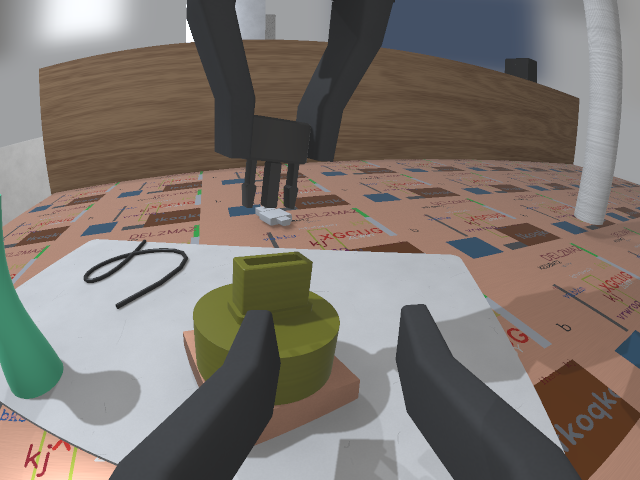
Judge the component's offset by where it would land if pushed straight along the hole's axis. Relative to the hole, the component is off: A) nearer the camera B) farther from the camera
B
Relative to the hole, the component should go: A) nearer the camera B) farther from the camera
A
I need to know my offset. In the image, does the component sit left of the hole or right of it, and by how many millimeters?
Left of it, 3.7 mm
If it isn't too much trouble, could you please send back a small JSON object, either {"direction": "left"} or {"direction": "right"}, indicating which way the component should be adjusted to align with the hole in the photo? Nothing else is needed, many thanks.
{"direction": "right"}
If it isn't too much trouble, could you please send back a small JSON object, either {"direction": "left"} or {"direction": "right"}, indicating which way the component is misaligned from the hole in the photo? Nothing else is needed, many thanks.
{"direction": "left"}
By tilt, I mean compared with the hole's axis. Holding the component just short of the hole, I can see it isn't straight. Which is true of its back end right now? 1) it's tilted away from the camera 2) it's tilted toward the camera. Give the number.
1
